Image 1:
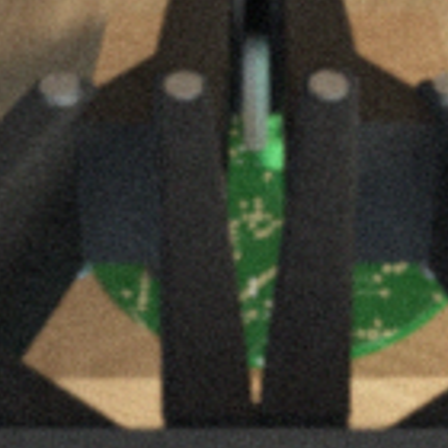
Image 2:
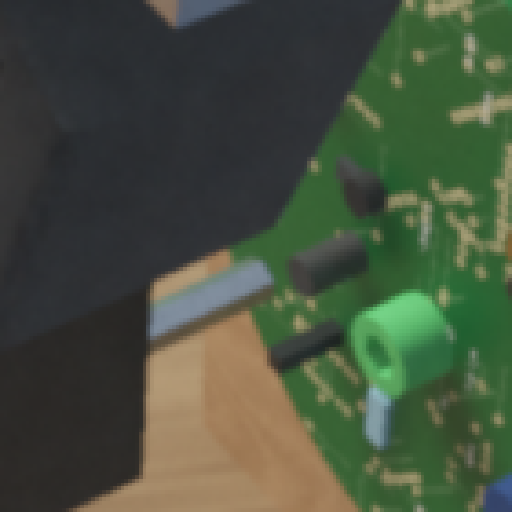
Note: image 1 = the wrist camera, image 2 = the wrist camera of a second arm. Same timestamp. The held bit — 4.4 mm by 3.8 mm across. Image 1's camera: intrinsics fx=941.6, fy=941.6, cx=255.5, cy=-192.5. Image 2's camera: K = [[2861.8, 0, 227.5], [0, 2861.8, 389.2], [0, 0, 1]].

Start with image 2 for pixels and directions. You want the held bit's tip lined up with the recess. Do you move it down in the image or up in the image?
Down
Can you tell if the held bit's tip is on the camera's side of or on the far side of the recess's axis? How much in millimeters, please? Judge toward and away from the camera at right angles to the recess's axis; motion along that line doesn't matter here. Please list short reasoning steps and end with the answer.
Image 2: tip at (263, 277), recess at (378, 356)
Image 1: tip at (256, 144), recess at (276, 129)
Let g be the gap along the axis, d the offset away from image 2's camera, and s the offset downward in image 2
s ≈ -11.7 mm
In image 2 it looks 6.3 mm out along the axis: 0.9 g + 0.45 d + 0.01 s = 6.3
In image 1 it looks -3.7 mm across the axis (right is positive): 0.59 d - 0.81 s = -3.7
Solving: g = 18.3 mm, d = -22.3 mm
Final answer: 22.3 mm to the camera's side
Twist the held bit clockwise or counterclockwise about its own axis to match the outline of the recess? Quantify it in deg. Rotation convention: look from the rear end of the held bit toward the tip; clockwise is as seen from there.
Can't tell exactly from this view: probably between 22° clockwise and 14° counterclockwise. A closer look or another angle would help.
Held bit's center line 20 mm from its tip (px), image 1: (256, 52)
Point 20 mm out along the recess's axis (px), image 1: (277, 51)
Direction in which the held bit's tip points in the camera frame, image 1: [0.00, 0.93, 0.38]
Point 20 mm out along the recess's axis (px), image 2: (215, 435)
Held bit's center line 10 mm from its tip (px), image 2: (172, 318)
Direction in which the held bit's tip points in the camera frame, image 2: [0.83, -0.39, 0.40]
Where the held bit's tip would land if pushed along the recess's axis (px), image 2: (421, 204)
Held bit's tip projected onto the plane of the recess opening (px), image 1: (256, 220)
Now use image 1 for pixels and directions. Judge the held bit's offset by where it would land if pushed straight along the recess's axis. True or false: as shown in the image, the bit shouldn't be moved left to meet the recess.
True
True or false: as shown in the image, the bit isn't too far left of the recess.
False
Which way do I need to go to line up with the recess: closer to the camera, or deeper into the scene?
Deeper into the scene.
